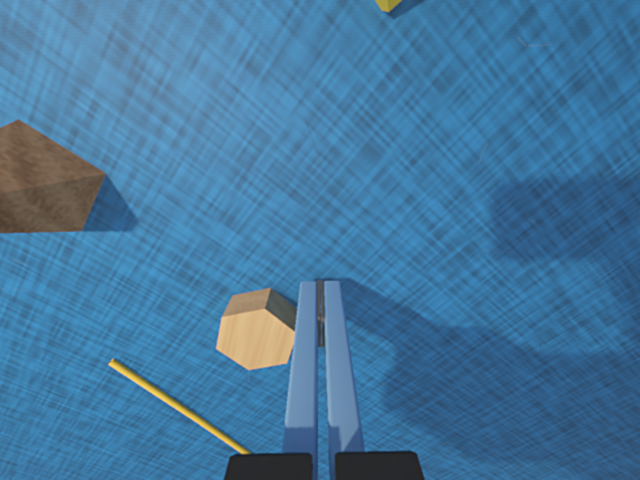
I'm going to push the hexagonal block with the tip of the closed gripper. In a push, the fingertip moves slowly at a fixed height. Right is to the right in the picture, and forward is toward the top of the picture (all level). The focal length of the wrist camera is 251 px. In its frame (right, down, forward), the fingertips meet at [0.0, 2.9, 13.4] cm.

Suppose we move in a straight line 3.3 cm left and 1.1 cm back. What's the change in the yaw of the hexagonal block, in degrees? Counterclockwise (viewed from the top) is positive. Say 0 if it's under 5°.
31

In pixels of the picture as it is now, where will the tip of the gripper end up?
[260, 309]

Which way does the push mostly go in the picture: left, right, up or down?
left

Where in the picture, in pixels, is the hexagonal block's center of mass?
[259, 329]

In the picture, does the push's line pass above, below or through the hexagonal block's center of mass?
Above it

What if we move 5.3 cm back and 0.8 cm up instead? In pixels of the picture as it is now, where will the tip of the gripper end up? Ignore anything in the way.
[320, 375]

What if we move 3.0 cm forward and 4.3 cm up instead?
[323, 295]
